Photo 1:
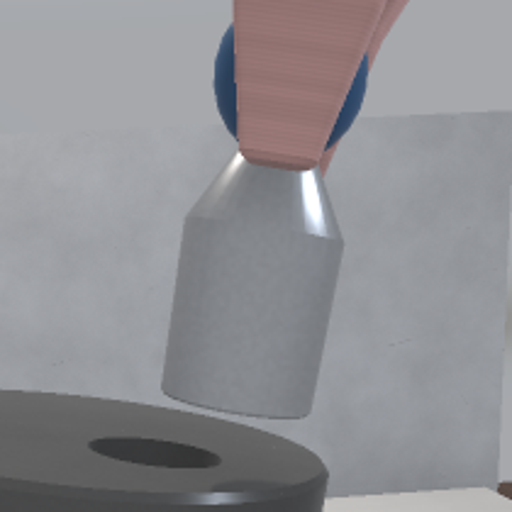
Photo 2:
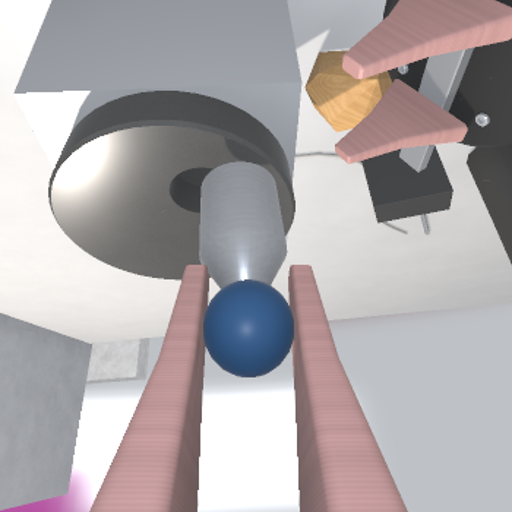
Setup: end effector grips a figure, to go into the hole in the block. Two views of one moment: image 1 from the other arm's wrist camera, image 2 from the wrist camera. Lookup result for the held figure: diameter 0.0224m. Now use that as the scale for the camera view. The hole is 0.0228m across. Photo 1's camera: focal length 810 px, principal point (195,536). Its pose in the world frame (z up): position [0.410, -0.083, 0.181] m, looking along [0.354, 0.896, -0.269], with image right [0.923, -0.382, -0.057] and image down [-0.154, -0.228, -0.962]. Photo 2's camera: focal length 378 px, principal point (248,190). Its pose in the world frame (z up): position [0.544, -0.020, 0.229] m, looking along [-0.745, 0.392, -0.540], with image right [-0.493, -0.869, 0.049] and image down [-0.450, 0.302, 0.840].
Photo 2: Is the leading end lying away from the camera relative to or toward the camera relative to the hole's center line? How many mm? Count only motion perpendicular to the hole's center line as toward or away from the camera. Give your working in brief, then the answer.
Photo 2: leading end at (238,189), hole at (202,191)
Photo 1: leading end at (235,402), hole at (155,451)
Let g be the gap along the axis, d the offset away from photo 2's camera, and s the offset to the right in photo 2
s ≈ 11.4 mm
In photo 2 it looks -1.4 mm out along the axis: 0.73 g + 0.68 d - 0.04 s = -1.4
In photo 1 it looks 10.8 mm across the axis (right is positive): -0.98 d - 0.22 s = 10.8
Solving: g = 11.4 mm, d = -13.6 mm
Answer: toward, 13.6 mm
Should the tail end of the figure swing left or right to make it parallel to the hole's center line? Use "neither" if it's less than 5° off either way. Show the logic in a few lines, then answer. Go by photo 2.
Leading end at (238,189)
50 mm back along its center line: (251,359)
If it were straight, that would be at (245,362)
The difference has a component of 5.2 px right
At about 4.81 px/mm, that's 5.2 / 4.81 = 1.1 mm
Its tail end leans asin(1.1 / 50) = 1° that way, so its leading end points left
Answer: neither
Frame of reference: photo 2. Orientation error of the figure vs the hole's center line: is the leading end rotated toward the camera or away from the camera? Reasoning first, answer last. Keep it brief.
If it were straight, the figure would be seen about 46° from end-on
It's seen about 45° from end-on
Its tail end leans 46 - 45 = 1° toward the camera, so its leading end points away from the camera
Answer: away
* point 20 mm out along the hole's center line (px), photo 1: (170,330)
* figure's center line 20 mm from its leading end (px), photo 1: (259,261)
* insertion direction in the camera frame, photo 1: [-0.13, 0.95, 0.29]
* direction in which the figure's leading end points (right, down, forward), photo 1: [-0.15, 0.94, 0.31]
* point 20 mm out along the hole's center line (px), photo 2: (200,239)
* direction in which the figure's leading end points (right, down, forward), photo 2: [-0.07, -0.71, 0.71]
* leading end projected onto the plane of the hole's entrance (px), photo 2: (237,163)
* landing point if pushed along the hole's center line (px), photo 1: (224,478)
